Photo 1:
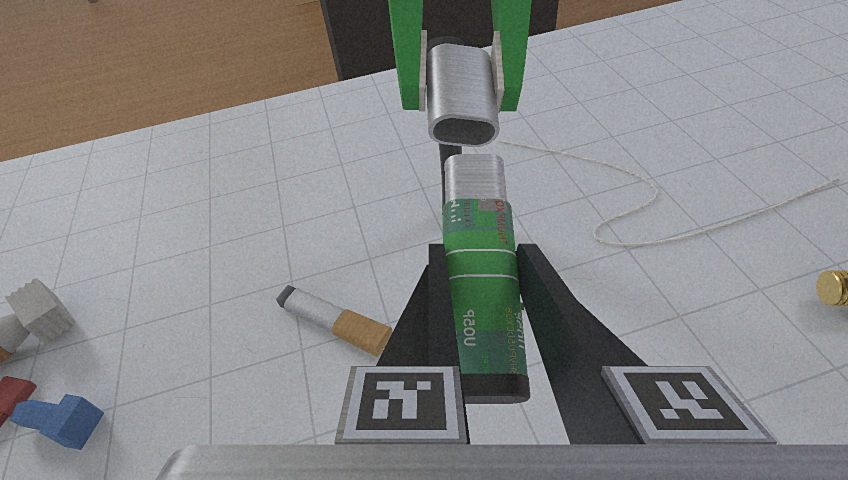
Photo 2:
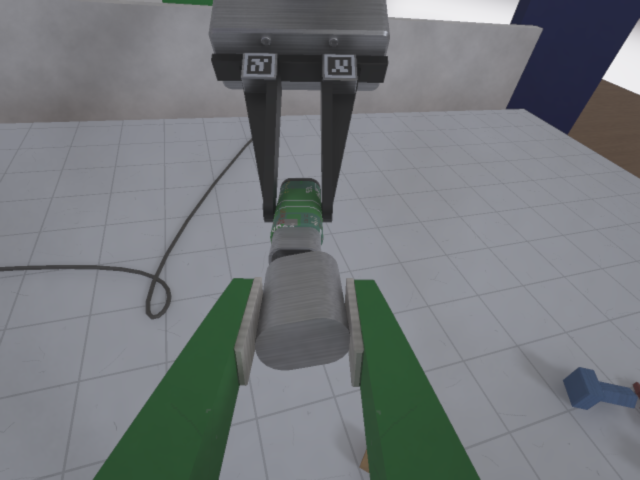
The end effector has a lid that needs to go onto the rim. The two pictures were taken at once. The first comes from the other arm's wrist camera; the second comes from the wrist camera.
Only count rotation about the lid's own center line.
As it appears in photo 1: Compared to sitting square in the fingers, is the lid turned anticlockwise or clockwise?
Clockwise

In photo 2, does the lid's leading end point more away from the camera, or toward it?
Away

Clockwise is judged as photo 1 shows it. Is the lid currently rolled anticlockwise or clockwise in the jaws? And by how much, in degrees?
11.2° clockwise
